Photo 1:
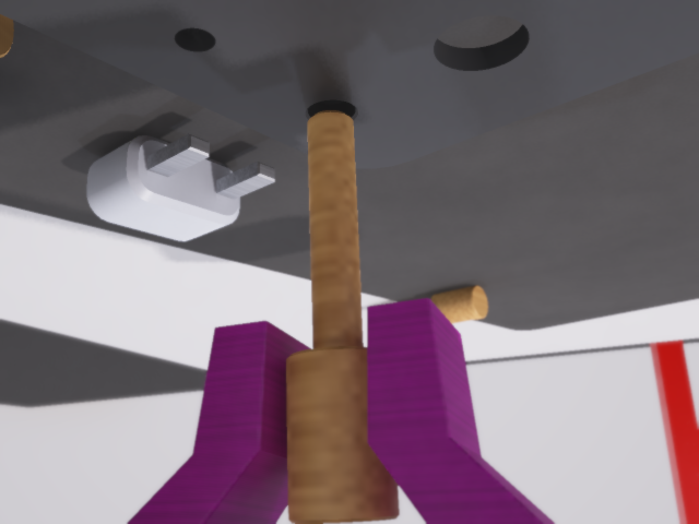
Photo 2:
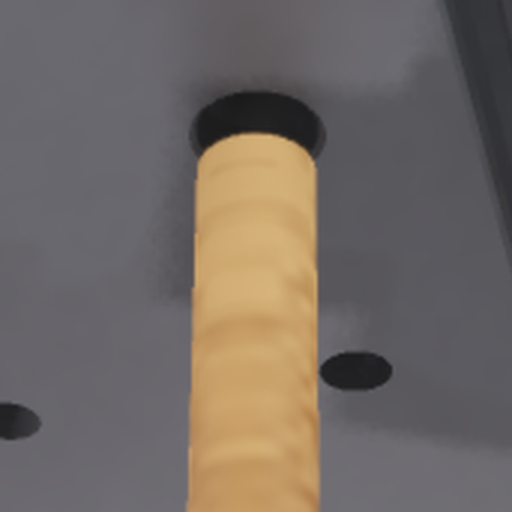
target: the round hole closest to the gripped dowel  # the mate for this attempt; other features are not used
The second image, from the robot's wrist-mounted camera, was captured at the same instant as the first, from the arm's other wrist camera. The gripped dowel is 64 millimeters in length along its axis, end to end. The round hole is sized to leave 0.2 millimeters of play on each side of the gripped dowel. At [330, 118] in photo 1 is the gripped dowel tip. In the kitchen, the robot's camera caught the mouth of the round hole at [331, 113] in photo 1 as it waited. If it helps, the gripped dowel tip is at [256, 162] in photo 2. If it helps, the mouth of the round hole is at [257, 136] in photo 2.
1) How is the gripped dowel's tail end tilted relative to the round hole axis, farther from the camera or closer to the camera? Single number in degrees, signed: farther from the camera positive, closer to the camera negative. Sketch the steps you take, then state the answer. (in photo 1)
If it were straight, the gripped dowel would be seen about 61° from end-on
It's seen about 61° from end-on
Its tail end leans 61 - 61 = 0°
=> 0
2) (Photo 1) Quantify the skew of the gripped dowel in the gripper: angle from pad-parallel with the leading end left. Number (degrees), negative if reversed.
0
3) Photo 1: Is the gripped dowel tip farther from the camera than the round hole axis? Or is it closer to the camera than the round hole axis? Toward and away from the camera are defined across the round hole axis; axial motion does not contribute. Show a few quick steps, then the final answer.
Photo 1: leading end at [330, 118], round hole at [331, 113]
Photo 2: leading end at [256, 162], round hole at [257, 136]
Let g be the gap along the axis, d the offset away from photo 1's camera, and s the offset to the right in photo 1
s ≈ -0.3 mm
In photo 1 it looks 0.9 mm out along the axis: 0.87 g + 0.48 d = 0.9
In photo 2 it looks 1.6 mm out along the axis: 0.77 g - 0.58 d - 0.27 s = 1.6
Solving: g = 1.4 mm, d = -0.7 mm
=> Closer
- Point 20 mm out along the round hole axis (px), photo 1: [335, 224]
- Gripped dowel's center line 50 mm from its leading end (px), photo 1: [340, 423]
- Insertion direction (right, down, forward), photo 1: [-0.04, -0.95, 0.30]
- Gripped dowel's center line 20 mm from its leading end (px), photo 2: [254, 422]
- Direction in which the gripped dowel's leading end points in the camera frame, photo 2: [0.00, -0.86, 0.51]
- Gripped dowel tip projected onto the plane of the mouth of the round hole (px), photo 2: [256, 145]
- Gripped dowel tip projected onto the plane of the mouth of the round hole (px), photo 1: [329, 111]
